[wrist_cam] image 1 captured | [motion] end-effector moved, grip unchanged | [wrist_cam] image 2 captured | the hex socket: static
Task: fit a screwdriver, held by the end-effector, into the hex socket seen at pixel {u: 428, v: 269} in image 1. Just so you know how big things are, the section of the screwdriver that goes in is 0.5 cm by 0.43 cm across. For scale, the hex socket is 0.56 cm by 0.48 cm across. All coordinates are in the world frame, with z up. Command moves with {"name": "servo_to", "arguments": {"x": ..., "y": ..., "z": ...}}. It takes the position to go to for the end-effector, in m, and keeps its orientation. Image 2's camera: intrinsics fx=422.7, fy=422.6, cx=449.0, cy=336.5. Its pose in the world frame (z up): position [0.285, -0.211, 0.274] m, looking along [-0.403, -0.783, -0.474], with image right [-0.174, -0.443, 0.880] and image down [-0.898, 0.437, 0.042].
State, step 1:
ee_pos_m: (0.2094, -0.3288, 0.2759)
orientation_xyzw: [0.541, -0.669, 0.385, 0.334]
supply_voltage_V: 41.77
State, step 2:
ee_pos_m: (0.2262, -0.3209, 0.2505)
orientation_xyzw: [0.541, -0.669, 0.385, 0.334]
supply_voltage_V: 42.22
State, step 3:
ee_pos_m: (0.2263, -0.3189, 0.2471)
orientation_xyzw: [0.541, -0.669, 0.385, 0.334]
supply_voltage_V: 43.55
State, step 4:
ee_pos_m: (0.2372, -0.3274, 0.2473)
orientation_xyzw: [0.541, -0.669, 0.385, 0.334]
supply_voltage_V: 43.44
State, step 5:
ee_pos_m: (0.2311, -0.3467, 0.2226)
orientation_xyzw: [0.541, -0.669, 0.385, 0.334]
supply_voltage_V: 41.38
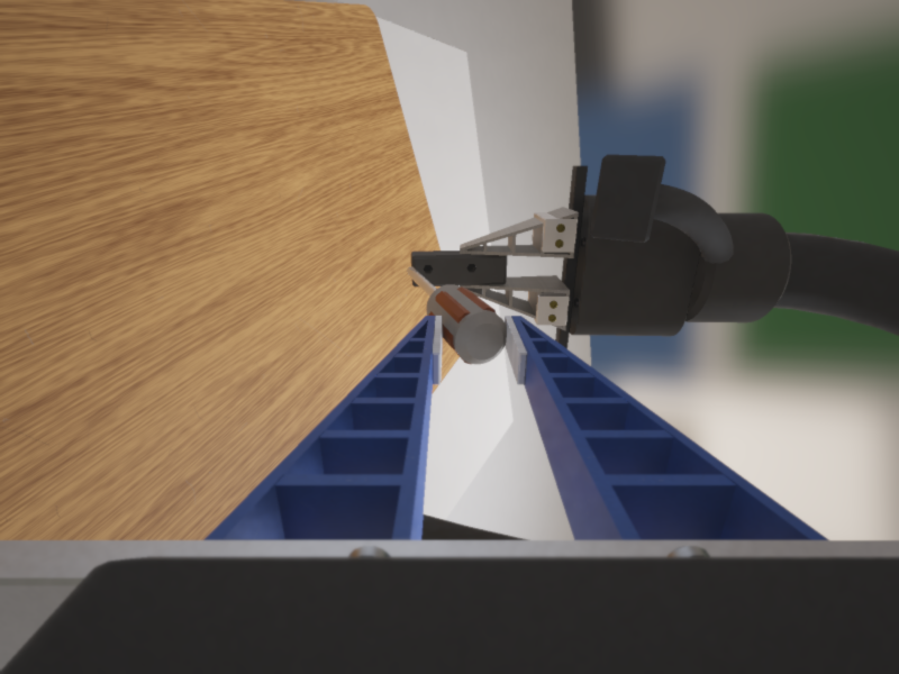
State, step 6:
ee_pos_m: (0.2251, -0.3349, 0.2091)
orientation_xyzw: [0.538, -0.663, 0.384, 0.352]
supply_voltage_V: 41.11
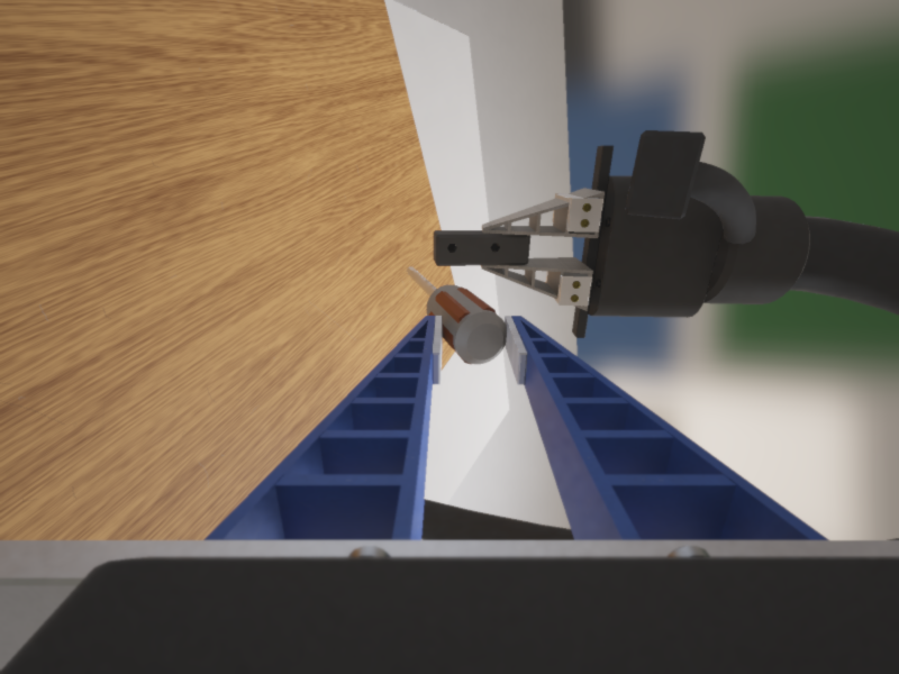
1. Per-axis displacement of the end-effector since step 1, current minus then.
(0.0157, -0.0061, -0.0668)
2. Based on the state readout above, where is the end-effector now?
(0.2251, -0.3349, 0.2091)
